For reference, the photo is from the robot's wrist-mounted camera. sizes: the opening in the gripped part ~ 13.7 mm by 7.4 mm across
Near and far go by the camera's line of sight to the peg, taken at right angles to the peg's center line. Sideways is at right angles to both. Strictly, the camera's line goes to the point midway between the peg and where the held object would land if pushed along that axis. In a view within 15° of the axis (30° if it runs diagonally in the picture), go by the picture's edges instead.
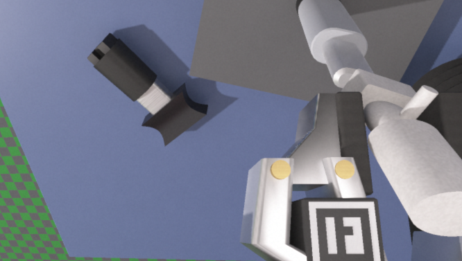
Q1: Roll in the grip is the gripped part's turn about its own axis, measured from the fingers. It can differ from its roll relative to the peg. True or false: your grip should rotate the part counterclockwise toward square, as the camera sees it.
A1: True
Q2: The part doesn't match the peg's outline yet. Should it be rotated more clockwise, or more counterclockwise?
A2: It should be rotated more counterclockwise.
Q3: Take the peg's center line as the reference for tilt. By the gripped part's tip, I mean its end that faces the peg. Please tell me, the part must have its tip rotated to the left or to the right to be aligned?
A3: To the right.
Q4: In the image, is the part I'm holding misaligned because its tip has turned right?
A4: No
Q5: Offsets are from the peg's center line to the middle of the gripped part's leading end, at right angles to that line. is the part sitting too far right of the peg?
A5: yes
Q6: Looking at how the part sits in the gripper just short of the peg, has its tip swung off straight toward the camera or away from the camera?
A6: Its tip has swung 9° toward the camera.
